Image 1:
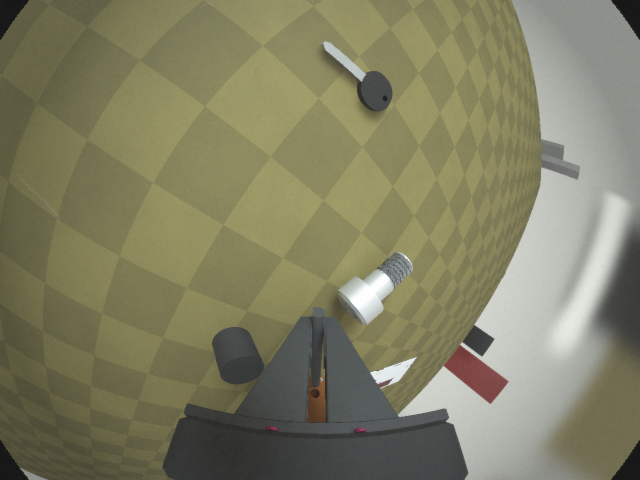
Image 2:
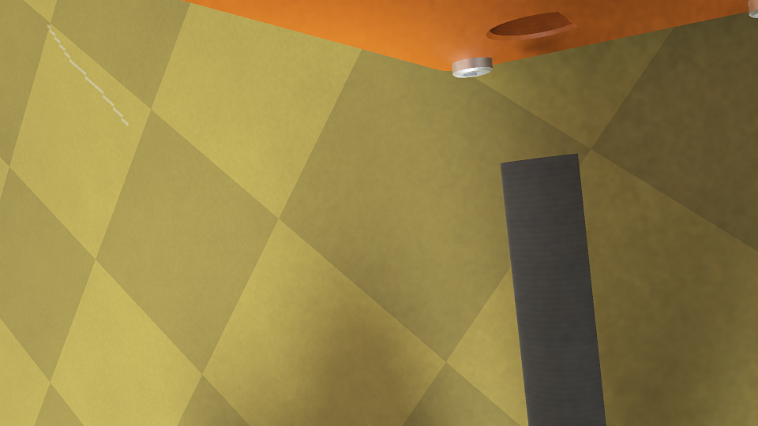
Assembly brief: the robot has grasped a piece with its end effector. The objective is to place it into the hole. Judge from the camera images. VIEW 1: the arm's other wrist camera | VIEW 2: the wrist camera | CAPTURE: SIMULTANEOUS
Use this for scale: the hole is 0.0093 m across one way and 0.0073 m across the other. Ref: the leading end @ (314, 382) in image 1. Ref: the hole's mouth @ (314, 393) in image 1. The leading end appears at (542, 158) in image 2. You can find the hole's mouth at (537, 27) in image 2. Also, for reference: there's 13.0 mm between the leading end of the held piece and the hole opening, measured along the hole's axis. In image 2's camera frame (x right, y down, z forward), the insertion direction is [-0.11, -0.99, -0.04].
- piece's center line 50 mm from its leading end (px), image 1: (315, 344)
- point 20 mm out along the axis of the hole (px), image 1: (314, 381)
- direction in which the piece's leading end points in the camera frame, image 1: [-0.03, 0.91, 0.41]
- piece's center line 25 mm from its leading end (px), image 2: (567, 391)
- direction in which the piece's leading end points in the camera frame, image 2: [-0.12, -0.99, -0.03]
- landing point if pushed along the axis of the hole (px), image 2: (530, 34)
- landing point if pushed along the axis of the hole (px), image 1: (314, 390)
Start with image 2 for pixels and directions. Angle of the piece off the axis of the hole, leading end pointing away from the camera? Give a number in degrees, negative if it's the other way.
0
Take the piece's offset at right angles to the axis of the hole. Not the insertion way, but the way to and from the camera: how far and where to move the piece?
2.7 mm closer to the camera
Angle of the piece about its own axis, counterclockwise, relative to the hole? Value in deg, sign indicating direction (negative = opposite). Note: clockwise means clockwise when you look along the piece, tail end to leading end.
-30
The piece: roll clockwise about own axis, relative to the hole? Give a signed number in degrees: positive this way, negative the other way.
+30
